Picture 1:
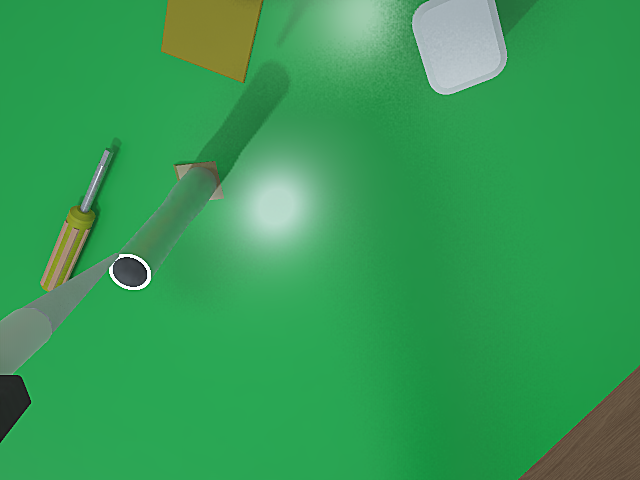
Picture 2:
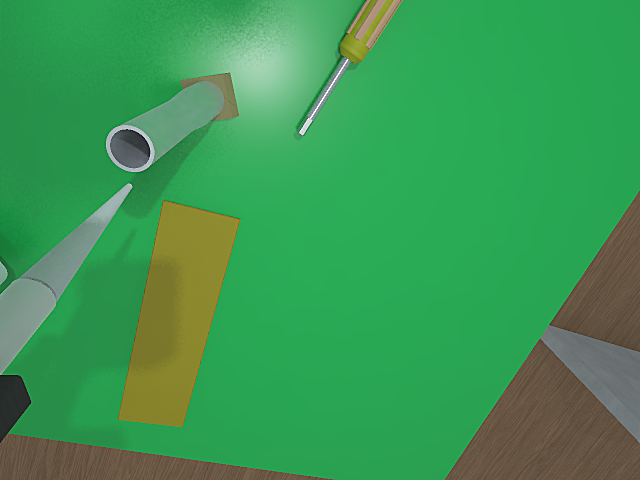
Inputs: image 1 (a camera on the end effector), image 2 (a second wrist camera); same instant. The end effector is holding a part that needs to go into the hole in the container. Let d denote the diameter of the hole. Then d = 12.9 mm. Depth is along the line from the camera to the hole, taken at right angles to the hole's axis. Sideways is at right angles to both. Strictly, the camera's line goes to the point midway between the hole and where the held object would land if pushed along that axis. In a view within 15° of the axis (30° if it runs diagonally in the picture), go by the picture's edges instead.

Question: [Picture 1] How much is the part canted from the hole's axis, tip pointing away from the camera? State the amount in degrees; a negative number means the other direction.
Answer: 9
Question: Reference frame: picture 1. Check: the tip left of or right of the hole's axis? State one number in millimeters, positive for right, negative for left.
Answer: -7.3
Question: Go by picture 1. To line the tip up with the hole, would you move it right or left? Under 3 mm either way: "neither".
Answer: right
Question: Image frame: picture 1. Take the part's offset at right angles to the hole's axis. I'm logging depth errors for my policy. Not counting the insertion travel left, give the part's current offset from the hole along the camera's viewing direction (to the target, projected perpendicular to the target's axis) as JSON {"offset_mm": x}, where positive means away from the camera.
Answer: {"offset_mm": -7.5}
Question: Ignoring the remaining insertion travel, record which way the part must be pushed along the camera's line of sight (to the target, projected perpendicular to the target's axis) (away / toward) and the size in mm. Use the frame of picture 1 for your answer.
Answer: Away, 7.5 mm
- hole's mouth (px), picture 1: (130, 272)
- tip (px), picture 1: (116, 255)
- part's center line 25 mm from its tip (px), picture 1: (83, 282)
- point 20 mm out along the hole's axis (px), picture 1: (106, 302)
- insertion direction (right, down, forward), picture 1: [0.00, -0.44, 0.90]
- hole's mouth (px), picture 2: (130, 149)
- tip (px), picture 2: (129, 186)
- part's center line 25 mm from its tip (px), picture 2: (92, 228)
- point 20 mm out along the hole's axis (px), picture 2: (102, 167)
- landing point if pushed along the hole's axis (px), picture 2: (136, 179)
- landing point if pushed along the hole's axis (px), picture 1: (123, 247)
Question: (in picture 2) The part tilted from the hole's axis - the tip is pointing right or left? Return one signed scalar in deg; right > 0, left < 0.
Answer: 3
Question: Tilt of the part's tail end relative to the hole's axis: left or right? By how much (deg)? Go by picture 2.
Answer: left, 3°
